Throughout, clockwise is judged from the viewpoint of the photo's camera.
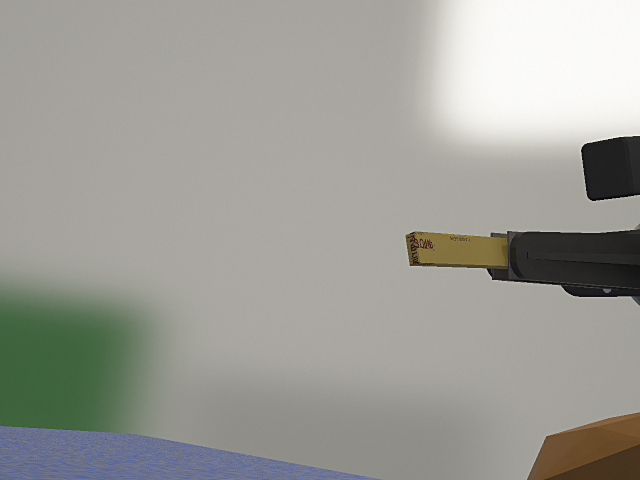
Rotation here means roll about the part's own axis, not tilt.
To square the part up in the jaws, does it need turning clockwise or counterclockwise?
clockwise
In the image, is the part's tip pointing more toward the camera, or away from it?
toward
